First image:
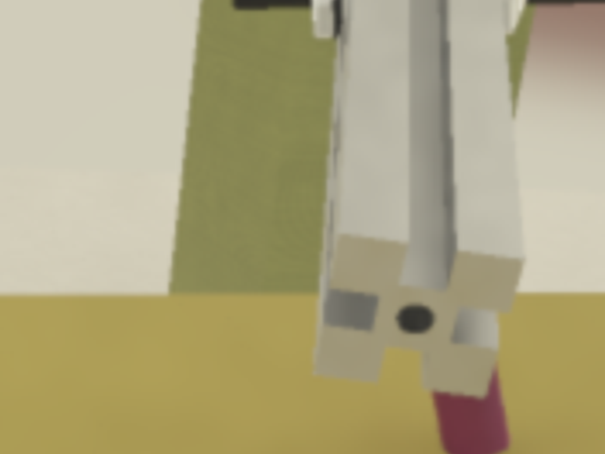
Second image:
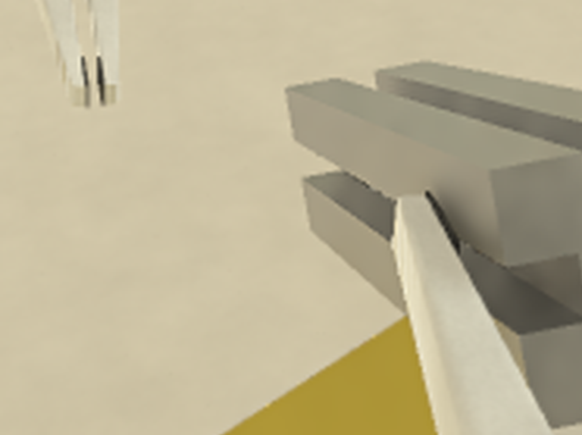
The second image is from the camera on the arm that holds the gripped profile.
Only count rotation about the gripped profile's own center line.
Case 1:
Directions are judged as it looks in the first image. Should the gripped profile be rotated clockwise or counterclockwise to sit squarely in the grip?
Counterclockwise
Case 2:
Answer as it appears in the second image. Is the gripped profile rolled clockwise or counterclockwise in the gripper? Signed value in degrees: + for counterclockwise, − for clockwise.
11
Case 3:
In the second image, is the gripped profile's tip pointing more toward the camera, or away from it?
Away
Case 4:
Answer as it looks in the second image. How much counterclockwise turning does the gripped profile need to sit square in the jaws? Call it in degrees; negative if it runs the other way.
-11
